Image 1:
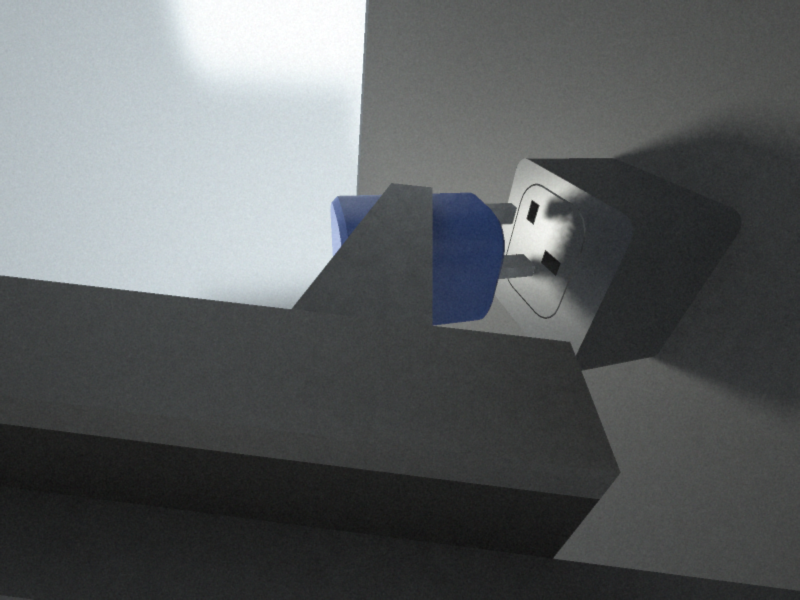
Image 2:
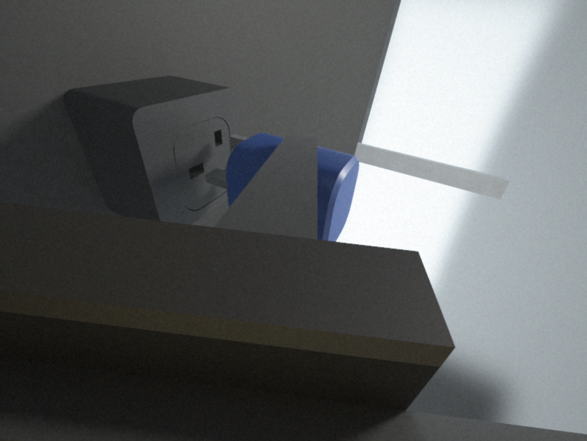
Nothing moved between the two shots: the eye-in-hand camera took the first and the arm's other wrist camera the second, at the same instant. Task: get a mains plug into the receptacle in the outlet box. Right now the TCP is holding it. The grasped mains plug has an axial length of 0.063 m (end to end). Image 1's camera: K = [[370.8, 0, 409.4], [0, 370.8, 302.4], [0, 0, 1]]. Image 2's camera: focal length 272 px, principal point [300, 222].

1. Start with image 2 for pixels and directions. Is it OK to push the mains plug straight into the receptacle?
Yes. It's lined up and straight, so push it straight in.
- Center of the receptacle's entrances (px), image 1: [538, 252]
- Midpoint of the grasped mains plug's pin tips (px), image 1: [518, 253]
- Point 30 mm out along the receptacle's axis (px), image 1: [461, 258]
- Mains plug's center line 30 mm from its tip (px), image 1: [438, 259]
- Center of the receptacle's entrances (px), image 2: [207, 165]
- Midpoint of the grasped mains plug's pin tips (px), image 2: [221, 169]
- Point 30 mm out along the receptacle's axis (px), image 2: [258, 181]
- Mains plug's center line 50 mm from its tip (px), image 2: [314, 198]
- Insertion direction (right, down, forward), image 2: [-0.89, -0.32, 0.32]
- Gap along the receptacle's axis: 8.1 mm
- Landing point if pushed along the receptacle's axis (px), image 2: [208, 164]
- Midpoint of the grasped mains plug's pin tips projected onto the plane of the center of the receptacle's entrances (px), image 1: [538, 252]
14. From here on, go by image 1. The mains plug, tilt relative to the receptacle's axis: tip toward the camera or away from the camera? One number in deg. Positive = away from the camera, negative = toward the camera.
-1
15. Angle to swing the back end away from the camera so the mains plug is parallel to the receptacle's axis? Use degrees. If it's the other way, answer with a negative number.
-1
